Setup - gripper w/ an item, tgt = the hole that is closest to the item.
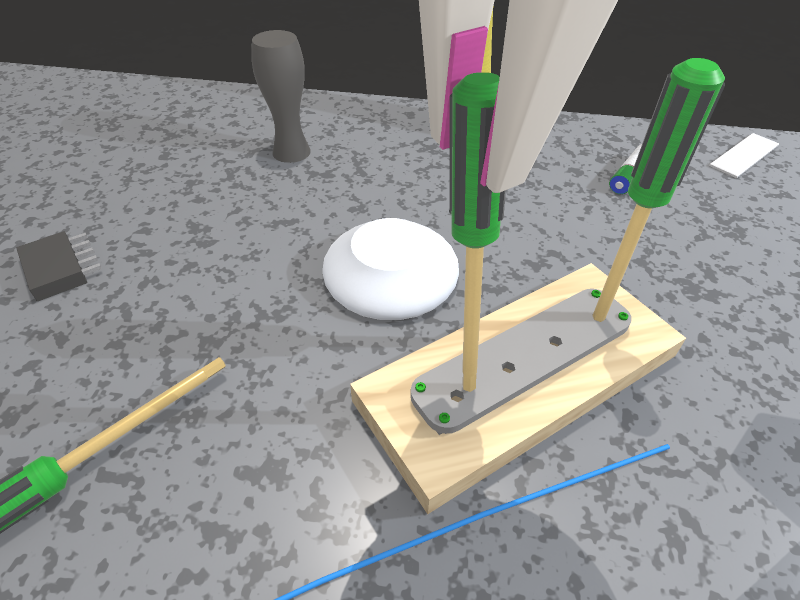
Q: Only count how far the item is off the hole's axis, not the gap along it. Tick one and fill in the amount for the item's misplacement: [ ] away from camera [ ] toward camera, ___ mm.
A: Away from camera, 4 mm
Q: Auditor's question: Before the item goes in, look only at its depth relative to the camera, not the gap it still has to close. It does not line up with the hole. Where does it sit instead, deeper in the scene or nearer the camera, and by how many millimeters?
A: Deeper in the scene, 4 mm
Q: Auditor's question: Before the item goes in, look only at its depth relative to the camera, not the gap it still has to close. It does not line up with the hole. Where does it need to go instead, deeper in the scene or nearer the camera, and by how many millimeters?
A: Nearer the camera, 4 mm
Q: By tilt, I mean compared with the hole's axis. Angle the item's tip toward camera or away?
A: away
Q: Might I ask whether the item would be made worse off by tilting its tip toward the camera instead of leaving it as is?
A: Yes
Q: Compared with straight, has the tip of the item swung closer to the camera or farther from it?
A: closer
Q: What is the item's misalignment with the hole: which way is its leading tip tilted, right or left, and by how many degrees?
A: Right, 5 degrees
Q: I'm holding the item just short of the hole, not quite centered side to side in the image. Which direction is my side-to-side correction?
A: Leftward.
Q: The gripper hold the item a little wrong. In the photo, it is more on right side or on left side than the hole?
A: Right side
